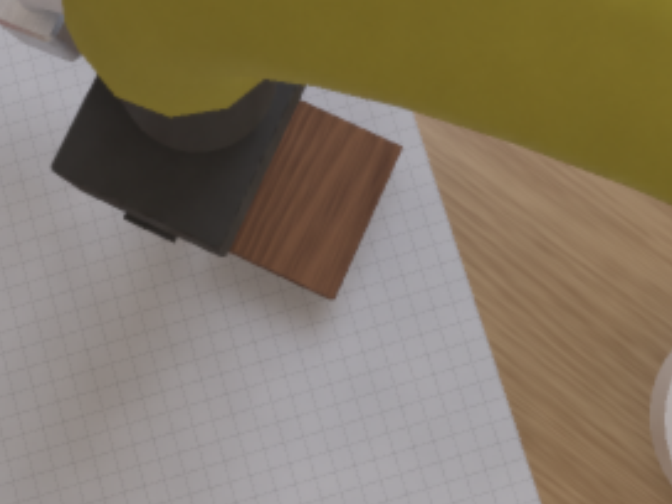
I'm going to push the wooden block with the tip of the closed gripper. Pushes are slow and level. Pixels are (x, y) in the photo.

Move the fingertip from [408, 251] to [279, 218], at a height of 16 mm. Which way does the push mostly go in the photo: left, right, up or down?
left

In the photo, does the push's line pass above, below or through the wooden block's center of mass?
Below it

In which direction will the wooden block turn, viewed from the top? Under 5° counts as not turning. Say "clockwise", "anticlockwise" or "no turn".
clockwise
